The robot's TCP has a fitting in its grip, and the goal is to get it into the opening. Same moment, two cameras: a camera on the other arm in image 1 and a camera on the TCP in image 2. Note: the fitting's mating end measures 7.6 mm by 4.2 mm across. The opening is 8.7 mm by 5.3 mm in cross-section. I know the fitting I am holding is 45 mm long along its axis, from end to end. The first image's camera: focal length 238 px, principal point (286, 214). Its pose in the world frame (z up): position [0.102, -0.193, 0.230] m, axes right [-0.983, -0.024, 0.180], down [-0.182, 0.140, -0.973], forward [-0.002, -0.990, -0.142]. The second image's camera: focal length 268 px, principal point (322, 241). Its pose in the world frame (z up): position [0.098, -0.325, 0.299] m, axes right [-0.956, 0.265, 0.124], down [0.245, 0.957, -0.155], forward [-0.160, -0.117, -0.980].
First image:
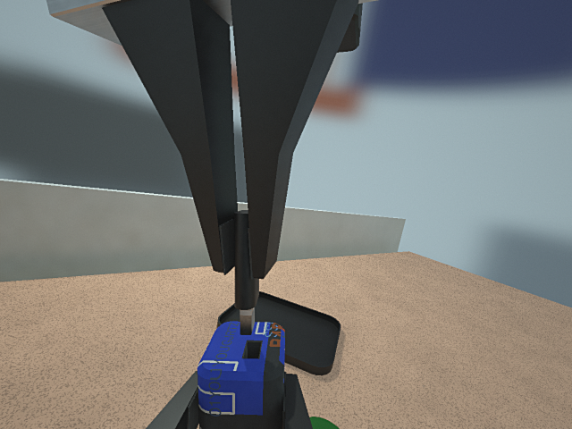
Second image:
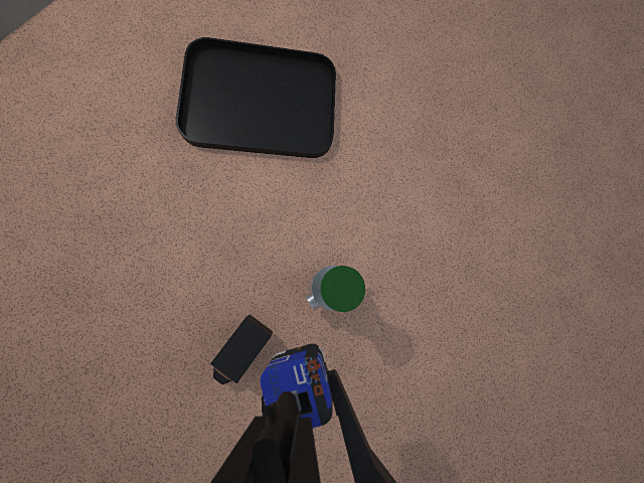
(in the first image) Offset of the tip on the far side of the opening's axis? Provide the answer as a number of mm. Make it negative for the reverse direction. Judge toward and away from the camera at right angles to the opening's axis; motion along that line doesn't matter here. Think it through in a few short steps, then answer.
The first image: tip at (247, 329), opening at (252, 349)
The second image: tip at (294, 400), opening at (303, 403)
Let g be the gap along the axis, d the offset away from the first image's camera, and s the offset to the right in the first image
s ≈ -1.9 mm
In the first image it looks 6.6 mm out along the axis: 0.8 g + 0.61 d + 0.01 s = 6.6
In the second image it looks -0.4 mm out along the axis: 0.42 g - 0.72 d - 0.55 s = -0.4
Solving: g = 4.7 mm, d = 4.7 mm
=> 4.7
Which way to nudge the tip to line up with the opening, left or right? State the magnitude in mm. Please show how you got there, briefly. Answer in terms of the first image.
Tip at (247, 329), opening at (252, 349)
Gap along the axis ≈ 4.8 mm
Pushed straight in, it lands at (247, 340)
Its miss has a component of 5.1 px left
Scale that way ≈ 2.73 px/mm
Offset = 5.1 / 2.73 = 1.9 mm
=> right, 1.9 mm
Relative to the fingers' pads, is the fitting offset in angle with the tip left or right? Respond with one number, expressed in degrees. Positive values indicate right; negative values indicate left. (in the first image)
1
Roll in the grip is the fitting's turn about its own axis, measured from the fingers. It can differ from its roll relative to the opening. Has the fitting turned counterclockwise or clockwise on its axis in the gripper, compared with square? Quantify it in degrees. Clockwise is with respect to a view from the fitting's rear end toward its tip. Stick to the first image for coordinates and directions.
counterclockwise, 16°
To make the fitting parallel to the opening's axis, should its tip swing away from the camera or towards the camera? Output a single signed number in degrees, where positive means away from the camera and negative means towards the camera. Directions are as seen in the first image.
3
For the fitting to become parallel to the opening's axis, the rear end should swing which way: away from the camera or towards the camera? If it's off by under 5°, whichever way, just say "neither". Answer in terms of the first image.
neither
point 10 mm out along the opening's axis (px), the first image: (252, 323)
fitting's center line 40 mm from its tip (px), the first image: (247, 224)
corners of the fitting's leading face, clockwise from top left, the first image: (244, 323), (254, 323), (251, 335), (239, 335)
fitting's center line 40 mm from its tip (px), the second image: (273, 459)
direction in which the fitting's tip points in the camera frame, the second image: [0.05, 0.16, 0.99]
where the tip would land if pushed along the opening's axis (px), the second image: (295, 395)
